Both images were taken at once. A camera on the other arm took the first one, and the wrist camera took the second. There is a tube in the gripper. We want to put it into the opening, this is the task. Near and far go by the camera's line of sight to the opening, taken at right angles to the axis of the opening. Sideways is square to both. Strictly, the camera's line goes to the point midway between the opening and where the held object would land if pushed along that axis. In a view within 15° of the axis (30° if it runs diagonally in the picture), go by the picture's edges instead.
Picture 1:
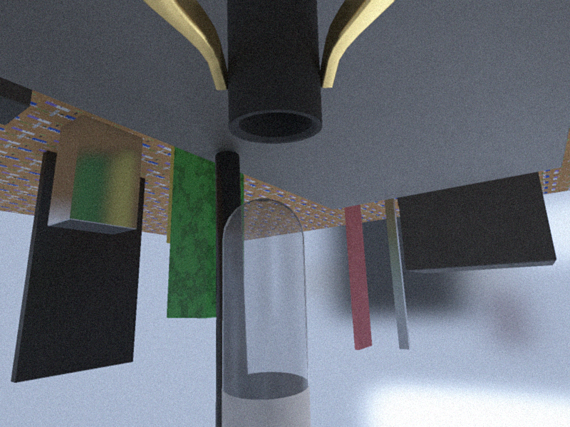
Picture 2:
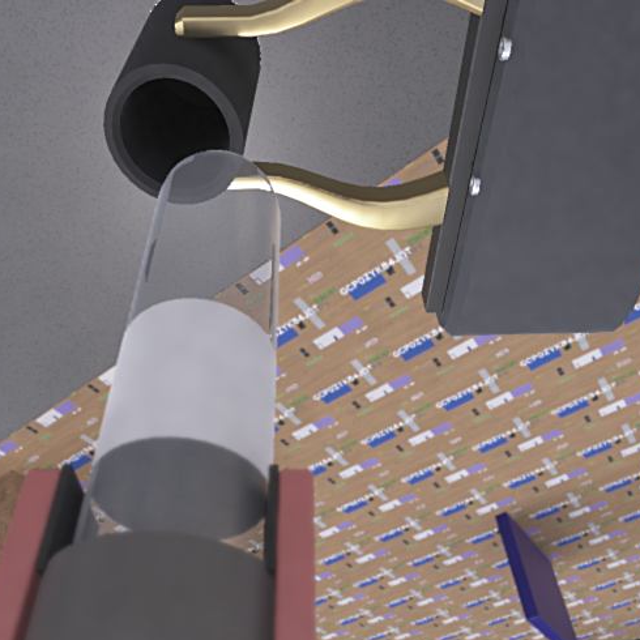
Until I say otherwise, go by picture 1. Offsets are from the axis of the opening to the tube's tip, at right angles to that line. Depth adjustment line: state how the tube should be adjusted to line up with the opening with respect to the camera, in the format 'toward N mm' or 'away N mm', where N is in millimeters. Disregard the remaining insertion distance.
away 16 mm

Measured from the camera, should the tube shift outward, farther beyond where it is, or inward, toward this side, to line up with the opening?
Outward

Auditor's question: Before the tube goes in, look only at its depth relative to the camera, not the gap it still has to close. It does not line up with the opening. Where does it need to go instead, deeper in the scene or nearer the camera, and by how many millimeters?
Deeper in the scene, 16 mm

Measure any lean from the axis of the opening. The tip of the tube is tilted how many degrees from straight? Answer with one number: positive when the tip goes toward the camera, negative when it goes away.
-3°

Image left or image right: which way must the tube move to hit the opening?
Image right

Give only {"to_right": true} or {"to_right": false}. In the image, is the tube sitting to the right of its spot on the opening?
{"to_right": false}
